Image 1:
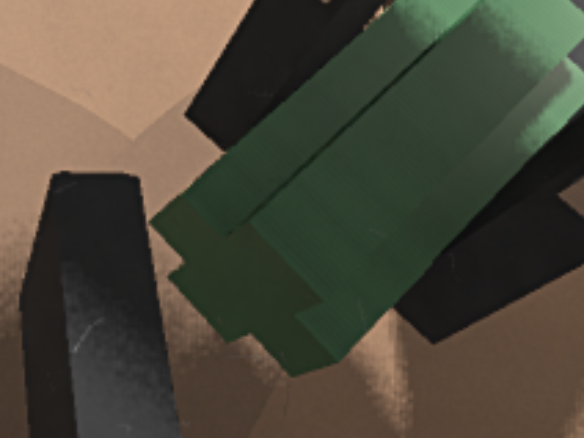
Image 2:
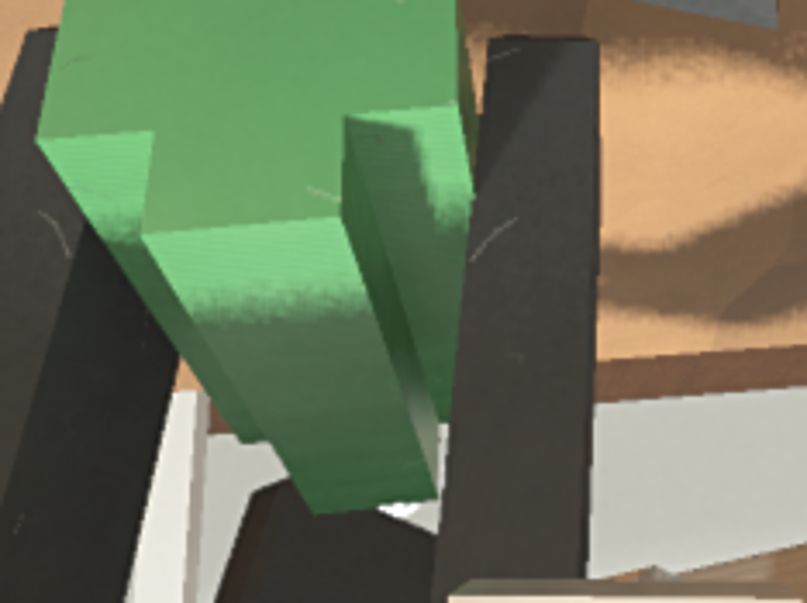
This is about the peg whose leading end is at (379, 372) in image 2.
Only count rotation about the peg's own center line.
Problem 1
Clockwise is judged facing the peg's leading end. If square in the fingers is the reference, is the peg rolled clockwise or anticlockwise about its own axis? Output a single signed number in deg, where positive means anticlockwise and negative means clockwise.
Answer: -6.7
